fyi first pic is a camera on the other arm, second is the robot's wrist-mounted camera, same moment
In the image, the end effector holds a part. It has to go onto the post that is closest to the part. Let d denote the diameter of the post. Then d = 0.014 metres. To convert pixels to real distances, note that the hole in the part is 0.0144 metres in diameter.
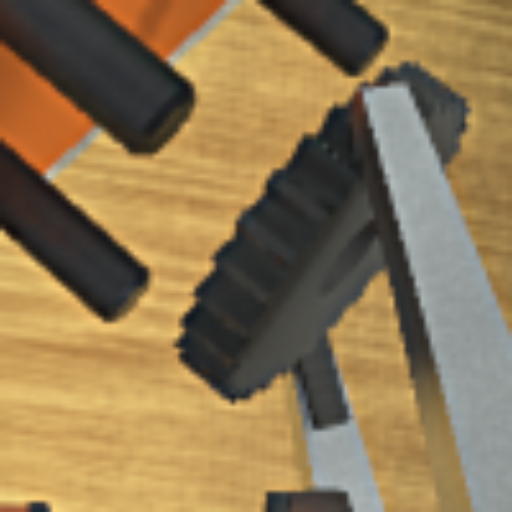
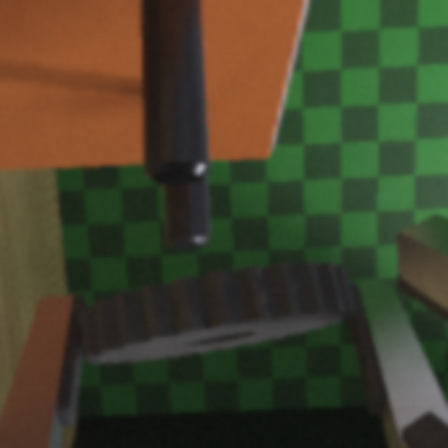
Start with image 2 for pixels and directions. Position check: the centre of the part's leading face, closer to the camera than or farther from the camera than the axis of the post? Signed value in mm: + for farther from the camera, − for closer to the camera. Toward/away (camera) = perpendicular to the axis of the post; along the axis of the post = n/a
0
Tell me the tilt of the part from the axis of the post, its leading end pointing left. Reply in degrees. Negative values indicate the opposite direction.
7.2
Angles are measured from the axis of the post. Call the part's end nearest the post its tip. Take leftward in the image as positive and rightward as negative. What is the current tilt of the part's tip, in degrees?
7.2°
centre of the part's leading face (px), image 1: x=303, y=217
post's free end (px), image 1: x=171, y=127
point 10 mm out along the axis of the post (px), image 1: x=222, y=170
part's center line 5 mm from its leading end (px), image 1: x=331, y=238
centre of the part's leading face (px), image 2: x=212, y=294
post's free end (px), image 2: x=177, y=178
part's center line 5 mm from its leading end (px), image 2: x=217, y=319
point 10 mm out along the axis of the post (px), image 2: x=178, y=225
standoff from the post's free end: 24 mm
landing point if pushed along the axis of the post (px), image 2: x=206, y=177
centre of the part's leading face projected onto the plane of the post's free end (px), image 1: x=175, y=108
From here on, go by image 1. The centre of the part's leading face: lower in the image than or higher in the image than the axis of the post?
higher
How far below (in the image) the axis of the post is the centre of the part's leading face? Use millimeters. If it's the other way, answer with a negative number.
-2
